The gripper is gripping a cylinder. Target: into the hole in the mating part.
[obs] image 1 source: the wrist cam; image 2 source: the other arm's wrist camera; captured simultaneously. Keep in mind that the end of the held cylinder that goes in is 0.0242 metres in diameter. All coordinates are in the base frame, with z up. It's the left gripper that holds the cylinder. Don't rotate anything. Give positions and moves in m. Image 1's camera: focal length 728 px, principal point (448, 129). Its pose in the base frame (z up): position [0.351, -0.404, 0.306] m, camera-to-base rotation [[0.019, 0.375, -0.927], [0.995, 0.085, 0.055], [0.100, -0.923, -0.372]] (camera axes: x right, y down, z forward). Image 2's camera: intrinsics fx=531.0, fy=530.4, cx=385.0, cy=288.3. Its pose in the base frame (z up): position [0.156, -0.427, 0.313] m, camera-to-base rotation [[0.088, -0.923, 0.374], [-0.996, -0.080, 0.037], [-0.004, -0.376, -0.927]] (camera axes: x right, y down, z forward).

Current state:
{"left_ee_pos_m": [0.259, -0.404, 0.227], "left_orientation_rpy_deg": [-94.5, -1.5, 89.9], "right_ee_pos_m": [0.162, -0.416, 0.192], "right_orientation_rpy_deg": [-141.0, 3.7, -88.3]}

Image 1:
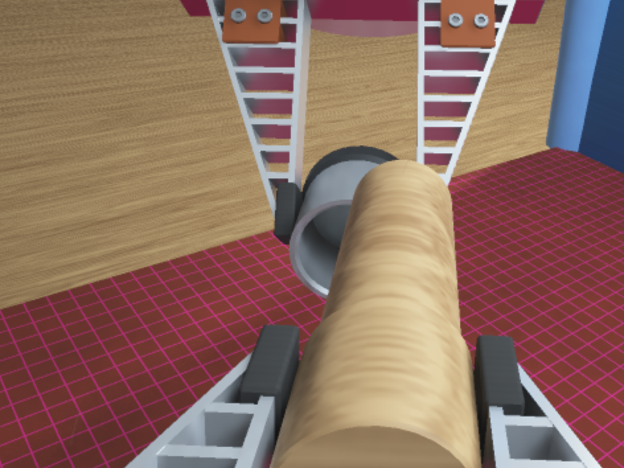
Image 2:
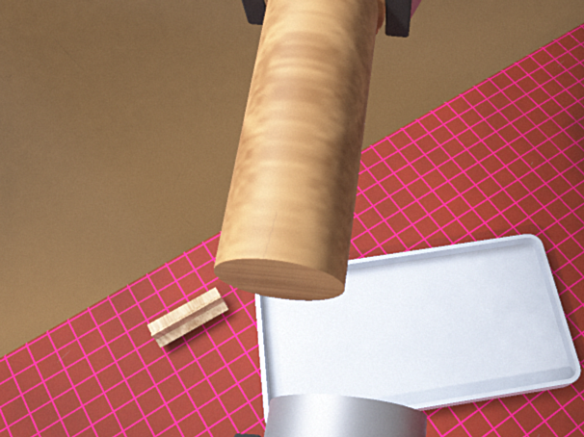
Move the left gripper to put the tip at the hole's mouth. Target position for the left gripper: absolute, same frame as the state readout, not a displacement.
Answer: [0.240, -0.417, 0.201]

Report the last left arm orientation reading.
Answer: [-94.5, -1.5, 89.9]
